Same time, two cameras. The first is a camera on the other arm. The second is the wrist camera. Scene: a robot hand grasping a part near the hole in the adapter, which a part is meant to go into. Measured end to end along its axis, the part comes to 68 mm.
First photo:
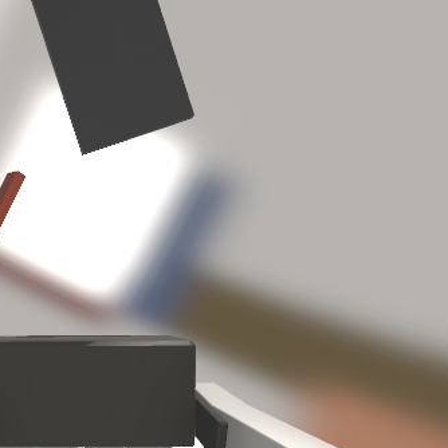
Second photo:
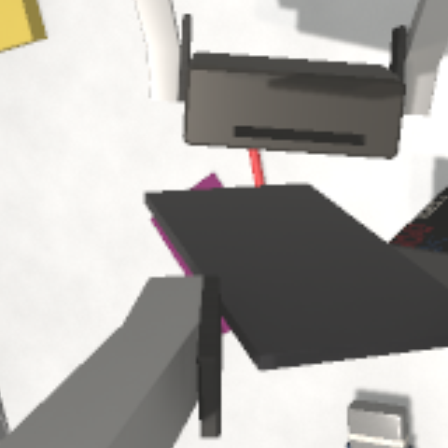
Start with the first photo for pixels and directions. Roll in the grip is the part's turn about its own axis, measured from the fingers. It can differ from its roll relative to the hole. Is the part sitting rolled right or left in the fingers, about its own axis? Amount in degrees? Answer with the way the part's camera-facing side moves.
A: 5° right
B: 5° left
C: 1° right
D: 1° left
B
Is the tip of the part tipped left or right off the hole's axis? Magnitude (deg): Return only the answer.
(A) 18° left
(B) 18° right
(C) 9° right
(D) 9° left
B
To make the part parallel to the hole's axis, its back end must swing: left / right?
Right
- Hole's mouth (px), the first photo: x=73, y=336
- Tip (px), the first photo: x=137, y=135
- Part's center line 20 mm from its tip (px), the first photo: x=117, y=72
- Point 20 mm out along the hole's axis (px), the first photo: x=72, y=272
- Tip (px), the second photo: x=228, y=192
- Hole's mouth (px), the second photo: x=299, y=135
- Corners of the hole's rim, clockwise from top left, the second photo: x=234, y=125, x=366, y=134, x=364, y=145, x=233, y=136
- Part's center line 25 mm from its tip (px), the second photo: x=270, y=234
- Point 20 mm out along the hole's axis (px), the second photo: x=305, y=153
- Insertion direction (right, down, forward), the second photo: [0.01, -0.23, 0.97]
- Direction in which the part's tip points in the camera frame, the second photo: [-0.30, -0.25, 0.92]
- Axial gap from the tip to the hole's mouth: 61 mm
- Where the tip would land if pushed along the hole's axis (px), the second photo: x=228, y=128
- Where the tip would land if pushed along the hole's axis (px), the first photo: x=136, y=336
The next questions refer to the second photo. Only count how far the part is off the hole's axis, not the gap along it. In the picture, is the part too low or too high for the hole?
It's too high in the picture.
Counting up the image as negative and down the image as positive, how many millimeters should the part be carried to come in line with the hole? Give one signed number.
+2 mm
